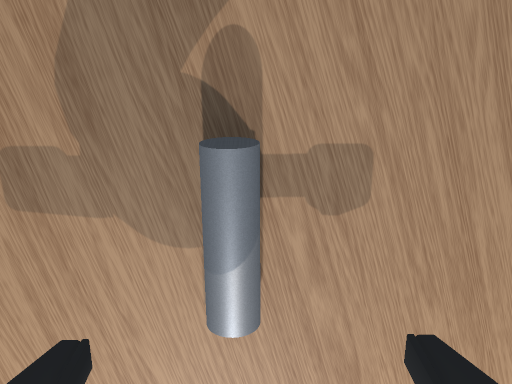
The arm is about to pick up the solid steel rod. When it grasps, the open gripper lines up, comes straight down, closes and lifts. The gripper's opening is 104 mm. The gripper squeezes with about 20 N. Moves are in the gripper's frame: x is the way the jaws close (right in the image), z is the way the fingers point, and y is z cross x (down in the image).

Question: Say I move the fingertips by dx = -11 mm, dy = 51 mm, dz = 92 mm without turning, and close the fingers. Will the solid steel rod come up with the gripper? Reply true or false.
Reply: false

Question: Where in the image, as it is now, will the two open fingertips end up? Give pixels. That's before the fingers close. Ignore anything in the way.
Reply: (134, 327) and (323, 324)

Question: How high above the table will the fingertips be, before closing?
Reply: 8 mm

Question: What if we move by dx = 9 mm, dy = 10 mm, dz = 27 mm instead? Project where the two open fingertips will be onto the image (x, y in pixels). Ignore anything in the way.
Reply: (138, 331) and (402, 327)

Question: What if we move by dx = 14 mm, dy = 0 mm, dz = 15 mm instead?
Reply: (142, 327) and (428, 322)
